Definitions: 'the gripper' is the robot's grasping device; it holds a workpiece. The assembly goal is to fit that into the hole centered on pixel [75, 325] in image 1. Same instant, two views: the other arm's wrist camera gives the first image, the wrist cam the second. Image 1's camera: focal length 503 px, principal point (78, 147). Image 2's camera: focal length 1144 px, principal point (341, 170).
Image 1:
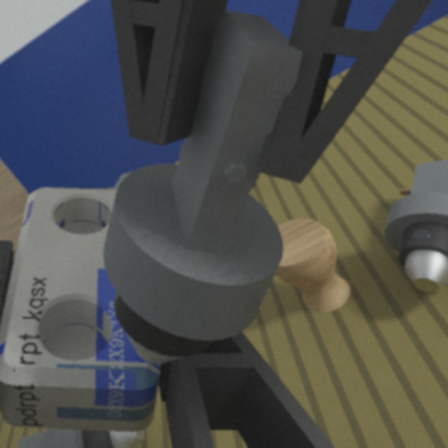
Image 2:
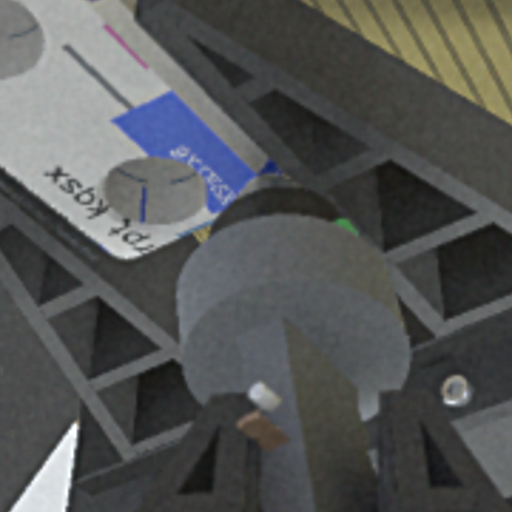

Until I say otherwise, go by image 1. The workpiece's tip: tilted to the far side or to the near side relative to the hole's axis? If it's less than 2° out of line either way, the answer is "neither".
Near side
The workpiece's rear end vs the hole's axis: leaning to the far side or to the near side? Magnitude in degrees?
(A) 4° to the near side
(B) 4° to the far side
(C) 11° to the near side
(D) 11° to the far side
B
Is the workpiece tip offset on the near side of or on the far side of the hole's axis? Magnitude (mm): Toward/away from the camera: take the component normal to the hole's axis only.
Near side, 5.2 mm
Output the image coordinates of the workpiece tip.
(152, 347)
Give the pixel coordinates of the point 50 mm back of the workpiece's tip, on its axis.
(236, 97)
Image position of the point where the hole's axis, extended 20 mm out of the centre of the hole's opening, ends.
(74, 250)
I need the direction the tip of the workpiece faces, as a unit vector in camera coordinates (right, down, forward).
[-0.15, 0.86, 0.48]
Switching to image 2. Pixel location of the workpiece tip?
(268, 192)
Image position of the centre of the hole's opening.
(156, 196)
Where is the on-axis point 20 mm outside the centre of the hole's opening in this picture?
(149, 316)
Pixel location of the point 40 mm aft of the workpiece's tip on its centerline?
(311, 431)
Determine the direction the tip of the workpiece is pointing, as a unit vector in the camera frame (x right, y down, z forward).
[-0.17, -0.64, 0.75]
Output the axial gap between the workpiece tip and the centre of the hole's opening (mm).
2.1 mm
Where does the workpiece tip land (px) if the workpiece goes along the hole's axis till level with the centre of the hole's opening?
(267, 181)
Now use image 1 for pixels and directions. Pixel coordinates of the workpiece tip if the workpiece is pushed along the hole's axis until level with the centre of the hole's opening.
(152, 355)
